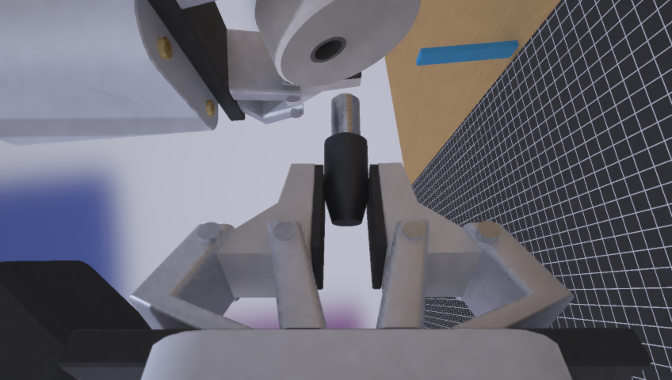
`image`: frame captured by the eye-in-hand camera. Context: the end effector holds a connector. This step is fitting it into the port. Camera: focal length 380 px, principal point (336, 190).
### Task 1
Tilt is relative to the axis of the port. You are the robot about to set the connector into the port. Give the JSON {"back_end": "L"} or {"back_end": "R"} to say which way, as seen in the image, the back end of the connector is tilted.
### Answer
{"back_end": "L"}
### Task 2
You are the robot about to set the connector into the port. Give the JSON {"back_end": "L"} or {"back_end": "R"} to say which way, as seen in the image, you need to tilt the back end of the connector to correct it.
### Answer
{"back_end": "R"}
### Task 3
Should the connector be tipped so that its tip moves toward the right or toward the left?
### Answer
Its tip should move toward the left.
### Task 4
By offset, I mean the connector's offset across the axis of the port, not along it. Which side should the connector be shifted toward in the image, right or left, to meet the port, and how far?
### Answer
Right, 1.6 mm
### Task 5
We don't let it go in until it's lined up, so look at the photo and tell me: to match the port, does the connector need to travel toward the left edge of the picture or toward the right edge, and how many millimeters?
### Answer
Toward the right edge, 1.6 mm
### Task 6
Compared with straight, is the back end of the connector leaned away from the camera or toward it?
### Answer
Toward the camera
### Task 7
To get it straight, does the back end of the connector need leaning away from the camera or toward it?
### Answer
Away from the camera
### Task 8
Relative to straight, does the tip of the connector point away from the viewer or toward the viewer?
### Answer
away
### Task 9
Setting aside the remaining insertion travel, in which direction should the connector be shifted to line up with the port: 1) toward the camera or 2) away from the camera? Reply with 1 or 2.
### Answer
1
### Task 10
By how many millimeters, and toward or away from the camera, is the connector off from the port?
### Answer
4.3 mm away from the camera.
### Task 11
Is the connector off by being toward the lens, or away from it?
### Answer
Away from the lens, 4.3 mm.
